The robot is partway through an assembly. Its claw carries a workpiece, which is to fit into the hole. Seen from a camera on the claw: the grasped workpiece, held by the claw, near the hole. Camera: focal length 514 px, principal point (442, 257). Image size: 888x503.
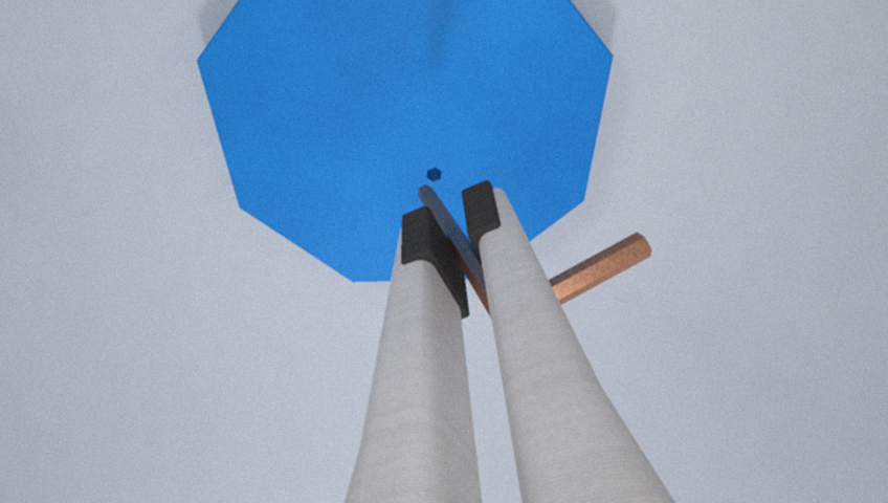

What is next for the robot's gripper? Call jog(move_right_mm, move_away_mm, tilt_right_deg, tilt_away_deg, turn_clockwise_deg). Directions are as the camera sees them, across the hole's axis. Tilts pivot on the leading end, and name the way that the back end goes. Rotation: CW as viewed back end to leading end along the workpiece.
jog(2.7, 6.6, -11, 14, 2)
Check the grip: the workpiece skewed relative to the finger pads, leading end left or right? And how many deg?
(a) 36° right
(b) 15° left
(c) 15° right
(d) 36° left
b
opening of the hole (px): (434, 174)
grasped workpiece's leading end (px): (425, 191)
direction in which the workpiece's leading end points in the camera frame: [-0.22, -0.40, 0.89]
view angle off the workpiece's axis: 20°
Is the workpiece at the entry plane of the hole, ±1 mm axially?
no
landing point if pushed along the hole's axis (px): (424, 154)
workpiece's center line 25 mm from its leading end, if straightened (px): (426, 251)
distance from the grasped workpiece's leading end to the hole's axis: 7 mm
